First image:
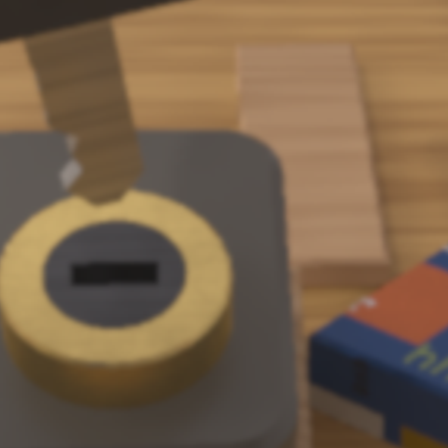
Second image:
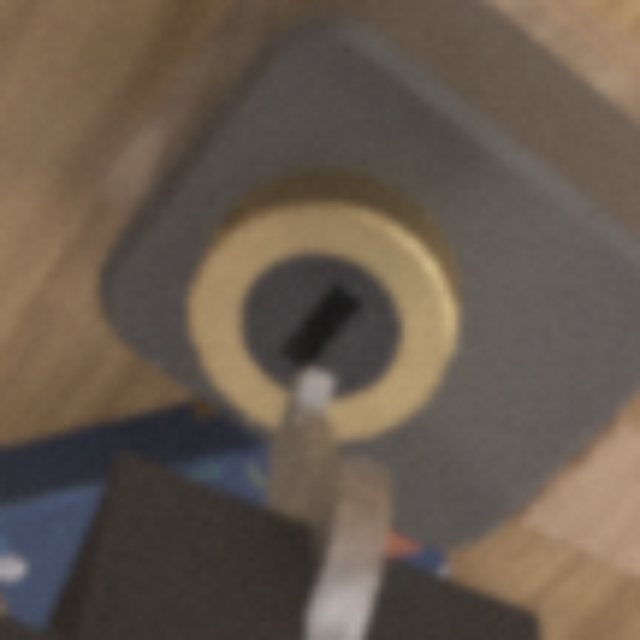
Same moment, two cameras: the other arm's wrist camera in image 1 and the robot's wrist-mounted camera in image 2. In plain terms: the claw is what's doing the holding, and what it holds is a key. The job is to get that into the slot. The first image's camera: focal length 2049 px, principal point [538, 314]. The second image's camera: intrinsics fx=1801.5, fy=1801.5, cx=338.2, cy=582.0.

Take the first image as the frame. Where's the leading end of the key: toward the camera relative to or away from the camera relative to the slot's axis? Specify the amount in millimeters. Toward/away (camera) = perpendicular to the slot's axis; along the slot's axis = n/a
Away, 0.2 mm

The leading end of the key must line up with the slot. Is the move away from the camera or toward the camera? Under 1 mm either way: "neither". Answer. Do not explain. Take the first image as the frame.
neither

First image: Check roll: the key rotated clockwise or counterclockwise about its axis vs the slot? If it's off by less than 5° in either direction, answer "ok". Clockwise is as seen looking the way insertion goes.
Counterclockwise

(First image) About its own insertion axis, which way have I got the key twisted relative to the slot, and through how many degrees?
Counterclockwise, through 13 degrees.

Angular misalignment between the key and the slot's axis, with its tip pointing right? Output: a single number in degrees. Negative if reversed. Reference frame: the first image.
+6

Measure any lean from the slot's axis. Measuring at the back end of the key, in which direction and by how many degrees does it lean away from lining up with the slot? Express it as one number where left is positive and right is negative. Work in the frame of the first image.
+6°

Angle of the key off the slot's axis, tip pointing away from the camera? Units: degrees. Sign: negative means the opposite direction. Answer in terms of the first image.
-4

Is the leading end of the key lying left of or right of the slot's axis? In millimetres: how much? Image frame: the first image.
Left, 0.2 mm
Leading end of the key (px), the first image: [106, 196]
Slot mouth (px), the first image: [114, 273]
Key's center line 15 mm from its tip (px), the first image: [76, 70]
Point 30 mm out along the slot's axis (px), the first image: [96, 40]
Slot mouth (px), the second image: [320, 328]
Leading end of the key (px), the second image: [304, 392]
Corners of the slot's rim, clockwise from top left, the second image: [335, 282], [364, 303], [305, 372], [276, 352]
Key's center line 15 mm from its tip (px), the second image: [299, 490]
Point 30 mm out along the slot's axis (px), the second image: [259, 535]
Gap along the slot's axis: 10.6 mm
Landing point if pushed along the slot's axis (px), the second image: [323, 327]
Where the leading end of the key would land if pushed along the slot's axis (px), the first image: [112, 272]
